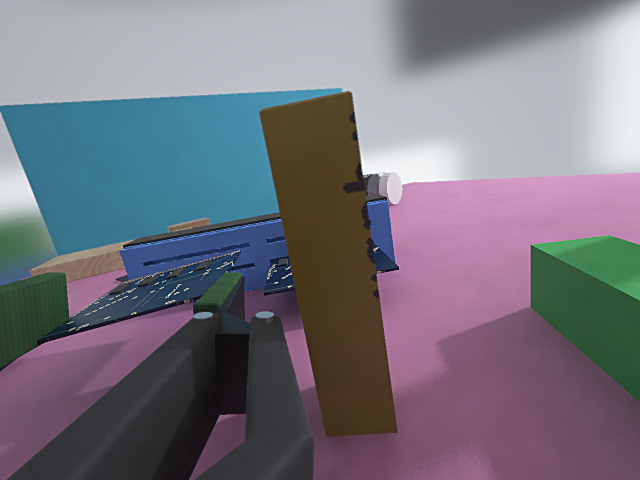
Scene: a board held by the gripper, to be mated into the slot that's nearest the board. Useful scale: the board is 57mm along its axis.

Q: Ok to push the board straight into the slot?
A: Not yet. Roll the board 5° clockwise, as seen from its tail end. Then push it straight in.
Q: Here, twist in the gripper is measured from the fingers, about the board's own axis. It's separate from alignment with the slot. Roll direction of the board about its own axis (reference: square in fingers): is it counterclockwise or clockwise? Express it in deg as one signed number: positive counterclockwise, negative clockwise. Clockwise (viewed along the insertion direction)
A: 17
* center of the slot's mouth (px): (196, 255)
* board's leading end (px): (182, 267)
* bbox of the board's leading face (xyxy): [124, 250, 239, 284]
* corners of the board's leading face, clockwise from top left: (124, 281), (238, 250), (239, 253), (126, 284)
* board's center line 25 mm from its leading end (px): (162, 284)
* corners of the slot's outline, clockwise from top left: (141, 263), (248, 243), (249, 247), (143, 267)
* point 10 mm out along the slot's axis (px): (190, 259)
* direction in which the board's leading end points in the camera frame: [-0.08, -0.23, 0.97]
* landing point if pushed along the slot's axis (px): (196, 255)
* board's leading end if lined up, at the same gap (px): (182, 267)
